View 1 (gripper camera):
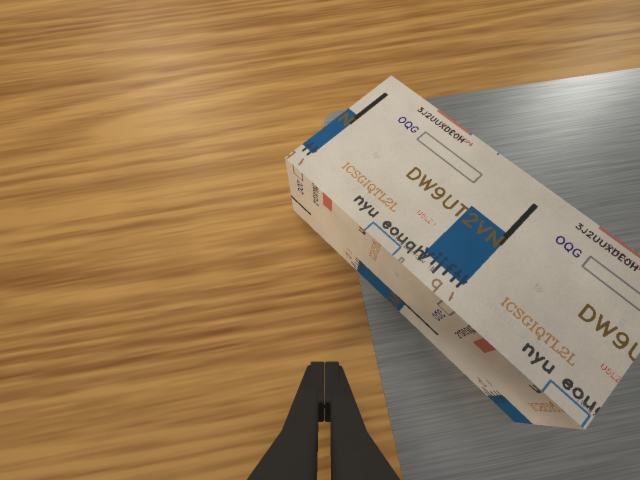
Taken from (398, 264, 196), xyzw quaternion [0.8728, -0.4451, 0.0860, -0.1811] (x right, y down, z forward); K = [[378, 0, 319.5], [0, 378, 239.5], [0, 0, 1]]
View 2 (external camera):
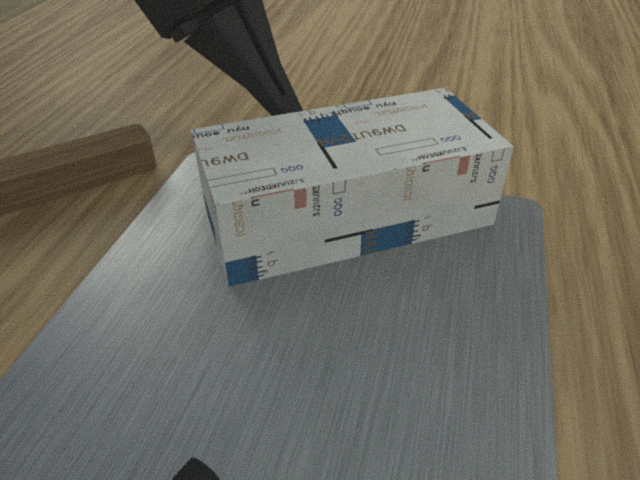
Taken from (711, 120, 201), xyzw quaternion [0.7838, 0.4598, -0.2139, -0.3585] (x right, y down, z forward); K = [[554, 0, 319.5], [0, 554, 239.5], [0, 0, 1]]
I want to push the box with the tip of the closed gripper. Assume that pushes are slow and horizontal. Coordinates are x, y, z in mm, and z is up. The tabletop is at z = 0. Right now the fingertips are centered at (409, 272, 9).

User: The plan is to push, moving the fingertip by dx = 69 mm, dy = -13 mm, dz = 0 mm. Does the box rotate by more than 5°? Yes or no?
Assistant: No
